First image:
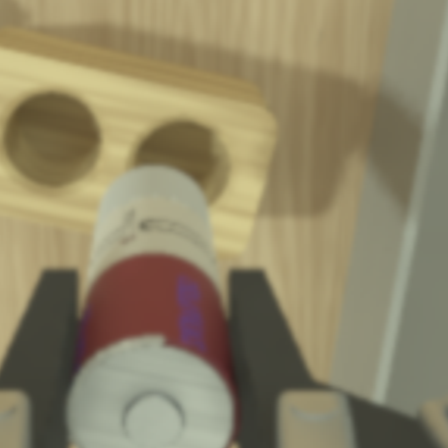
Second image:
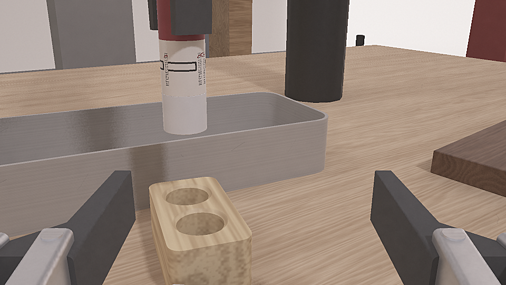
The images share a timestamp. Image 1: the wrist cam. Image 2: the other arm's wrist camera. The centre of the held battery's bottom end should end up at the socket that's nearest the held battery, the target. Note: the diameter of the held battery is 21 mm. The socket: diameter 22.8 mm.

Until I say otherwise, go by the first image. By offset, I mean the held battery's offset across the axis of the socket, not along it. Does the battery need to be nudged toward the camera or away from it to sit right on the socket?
Away from it

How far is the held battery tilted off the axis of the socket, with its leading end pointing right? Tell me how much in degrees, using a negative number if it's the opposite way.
0

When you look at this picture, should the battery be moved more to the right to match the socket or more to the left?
right

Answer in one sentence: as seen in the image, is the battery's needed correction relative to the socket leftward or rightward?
Its needed correction is rightward.
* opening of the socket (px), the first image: (182, 170)
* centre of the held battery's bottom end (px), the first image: (153, 218)
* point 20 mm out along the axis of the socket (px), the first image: (185, 198)
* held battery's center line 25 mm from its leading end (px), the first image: (153, 269)
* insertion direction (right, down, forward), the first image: [0.00, -0.33, 0.94]
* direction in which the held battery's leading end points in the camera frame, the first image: [0.00, -0.33, 0.94]
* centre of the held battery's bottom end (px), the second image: (185, 128)
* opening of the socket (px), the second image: (187, 193)
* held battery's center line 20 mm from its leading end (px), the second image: (183, 88)
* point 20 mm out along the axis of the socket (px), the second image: (185, 158)
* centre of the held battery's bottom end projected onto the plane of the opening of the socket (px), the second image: (188, 199)
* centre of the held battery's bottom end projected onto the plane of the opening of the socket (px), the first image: (153, 160)

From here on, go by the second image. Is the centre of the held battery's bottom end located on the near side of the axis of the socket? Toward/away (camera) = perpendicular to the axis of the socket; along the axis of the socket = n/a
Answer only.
yes
